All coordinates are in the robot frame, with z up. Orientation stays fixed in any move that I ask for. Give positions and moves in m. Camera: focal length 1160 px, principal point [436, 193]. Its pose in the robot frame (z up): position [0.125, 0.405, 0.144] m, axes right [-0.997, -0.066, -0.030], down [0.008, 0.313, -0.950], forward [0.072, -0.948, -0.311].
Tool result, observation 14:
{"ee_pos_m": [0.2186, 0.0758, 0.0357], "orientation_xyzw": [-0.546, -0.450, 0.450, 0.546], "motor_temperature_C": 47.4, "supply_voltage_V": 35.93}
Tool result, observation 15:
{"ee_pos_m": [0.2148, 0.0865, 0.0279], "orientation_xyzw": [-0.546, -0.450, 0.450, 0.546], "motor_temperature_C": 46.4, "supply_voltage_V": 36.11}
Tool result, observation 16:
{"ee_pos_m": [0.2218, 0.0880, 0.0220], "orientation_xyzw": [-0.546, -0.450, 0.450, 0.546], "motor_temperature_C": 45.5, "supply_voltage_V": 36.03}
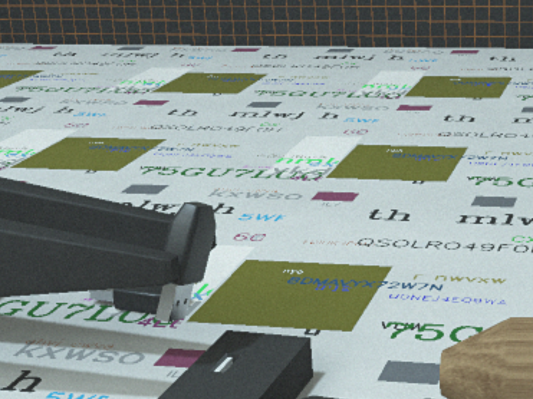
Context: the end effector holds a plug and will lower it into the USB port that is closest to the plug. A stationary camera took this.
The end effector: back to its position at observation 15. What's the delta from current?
[-0.0070, -0.0015, 0.0059]

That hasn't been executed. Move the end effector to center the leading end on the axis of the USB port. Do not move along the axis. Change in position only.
[-0.0164, 0.0028, 0.0000]

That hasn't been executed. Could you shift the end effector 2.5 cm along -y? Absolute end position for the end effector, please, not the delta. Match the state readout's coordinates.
[0.2218, 0.0630, 0.0220]
